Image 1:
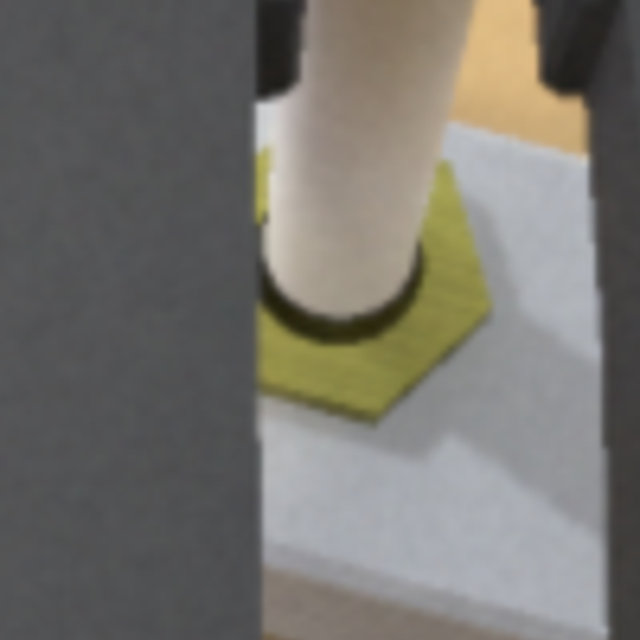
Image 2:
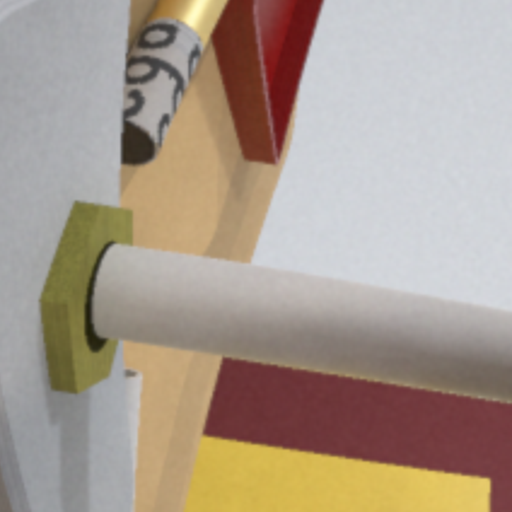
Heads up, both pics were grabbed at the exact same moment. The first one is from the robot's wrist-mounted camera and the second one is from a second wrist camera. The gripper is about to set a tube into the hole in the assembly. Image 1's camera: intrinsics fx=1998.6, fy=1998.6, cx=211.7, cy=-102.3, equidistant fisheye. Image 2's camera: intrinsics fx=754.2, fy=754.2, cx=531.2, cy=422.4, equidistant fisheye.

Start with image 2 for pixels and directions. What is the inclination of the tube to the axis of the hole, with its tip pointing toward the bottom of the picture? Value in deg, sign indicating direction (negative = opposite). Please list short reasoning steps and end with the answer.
Tip at (108, 290)
30 mm back along its center line: (378, 333)
If it were straight, that would be at (378, 333)
The difference has a component of 0.0 px toward the top of the picture
At about 9.42 px/mm, that's 0.0 / 9.42 = 0.0 mm
Its back end leans asin(0.0 / 30) = 0° that way
Answer: 0
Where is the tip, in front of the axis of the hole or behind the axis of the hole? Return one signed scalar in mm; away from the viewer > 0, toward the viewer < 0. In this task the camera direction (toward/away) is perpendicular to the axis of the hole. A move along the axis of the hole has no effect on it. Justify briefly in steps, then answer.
Image 2: tip at (108, 290), hole at (104, 296)
Image 1: tip at (339, 246), hole at (336, 262)
Let g be the gap along the axis, d the offset away from image 2's camera, and s the offset downward in image 2
s ≈ -0.7 mm
In image 2 it looks 0.4 mm out along the axis: 0.95 g + 0.31 d = 0.4
In image 1 it looks 0.1 mm across the axis (right is positive): 0.69 d + 0.72 s = 0.1
Solving: g = 0.1 mm, d = 0.9 mm
Answer: +0.9
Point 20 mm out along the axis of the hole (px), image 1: (355, 141)
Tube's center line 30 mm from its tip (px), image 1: (371, 46)
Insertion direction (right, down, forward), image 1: [0.00, 0.52, 0.86]
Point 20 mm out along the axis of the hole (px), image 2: (282, 324)
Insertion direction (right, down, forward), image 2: [-0.95, -0.15, -0.27]
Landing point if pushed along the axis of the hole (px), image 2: (107, 290)
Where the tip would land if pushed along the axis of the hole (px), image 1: (339, 247)
